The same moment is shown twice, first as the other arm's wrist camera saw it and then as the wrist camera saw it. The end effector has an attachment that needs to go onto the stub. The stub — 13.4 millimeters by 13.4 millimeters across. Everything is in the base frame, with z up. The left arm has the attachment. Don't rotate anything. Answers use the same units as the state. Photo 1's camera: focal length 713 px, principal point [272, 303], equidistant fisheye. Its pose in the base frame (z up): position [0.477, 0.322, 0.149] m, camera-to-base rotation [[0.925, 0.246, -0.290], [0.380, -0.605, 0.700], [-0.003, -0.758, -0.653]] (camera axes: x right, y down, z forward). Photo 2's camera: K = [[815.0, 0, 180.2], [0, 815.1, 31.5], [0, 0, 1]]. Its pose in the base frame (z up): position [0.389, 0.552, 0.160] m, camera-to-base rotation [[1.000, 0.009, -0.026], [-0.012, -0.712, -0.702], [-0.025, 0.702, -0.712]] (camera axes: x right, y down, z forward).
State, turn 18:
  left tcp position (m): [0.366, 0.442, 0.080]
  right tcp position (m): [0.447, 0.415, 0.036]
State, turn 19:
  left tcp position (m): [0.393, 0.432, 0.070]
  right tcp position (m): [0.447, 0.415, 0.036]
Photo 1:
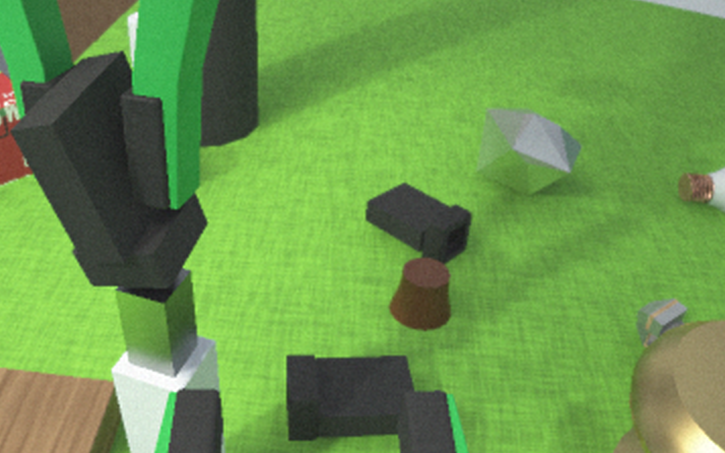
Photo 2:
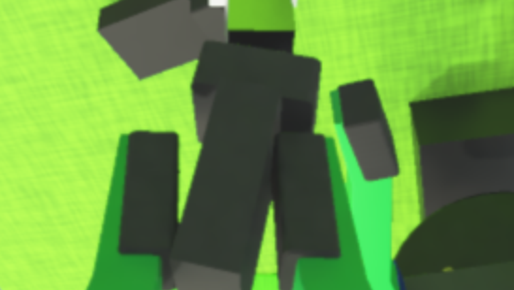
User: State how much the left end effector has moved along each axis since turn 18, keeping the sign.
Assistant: [0.027, -0.010, -0.010]
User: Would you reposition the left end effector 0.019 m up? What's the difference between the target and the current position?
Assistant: [0.000, 0.000, 0.019]
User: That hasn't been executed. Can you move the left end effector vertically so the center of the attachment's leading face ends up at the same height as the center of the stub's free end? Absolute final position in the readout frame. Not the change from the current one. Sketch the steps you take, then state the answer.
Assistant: Now at [0.393, 0.432, 0.070]
Move by [0.000, 0.000, -0.008]
x: 0.393 + 0.000 = 0.393
y: 0.432 + 0.000 = 0.432
z: 0.070 - 0.008 = 0.062
So: [0.393, 0.432, 0.062]
